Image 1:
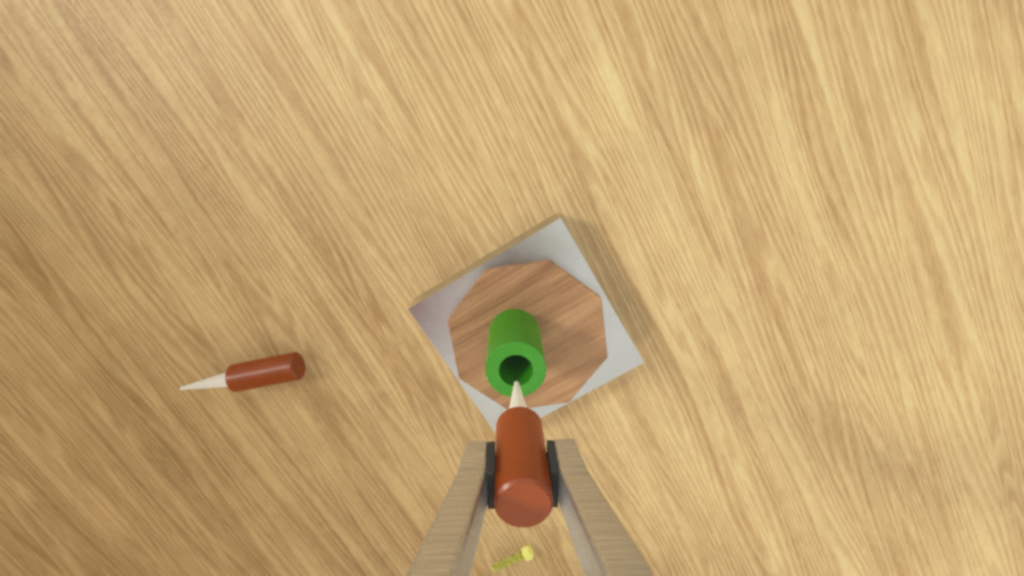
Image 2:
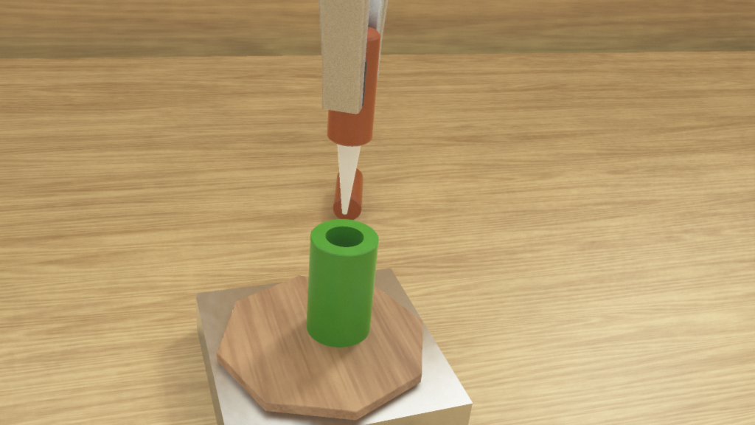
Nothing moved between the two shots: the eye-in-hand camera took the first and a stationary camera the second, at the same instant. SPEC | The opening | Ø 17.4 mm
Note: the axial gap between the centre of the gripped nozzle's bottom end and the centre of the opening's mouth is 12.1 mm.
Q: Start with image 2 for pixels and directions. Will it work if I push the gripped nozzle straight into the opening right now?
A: Yes. It's lined up and straight, so guide it straight in.
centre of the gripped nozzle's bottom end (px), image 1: (516, 383)
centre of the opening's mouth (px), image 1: (515, 370)
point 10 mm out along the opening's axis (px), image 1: (516, 379)
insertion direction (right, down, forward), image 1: [-0.01, -0.28, 0.96]
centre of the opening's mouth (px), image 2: (344, 236)
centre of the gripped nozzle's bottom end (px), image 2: (344, 213)
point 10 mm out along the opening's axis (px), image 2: (346, 217)
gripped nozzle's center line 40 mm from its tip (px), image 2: (350, 130)
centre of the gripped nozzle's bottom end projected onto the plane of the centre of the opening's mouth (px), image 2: (343, 236)
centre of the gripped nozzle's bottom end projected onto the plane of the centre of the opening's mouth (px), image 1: (516, 371)
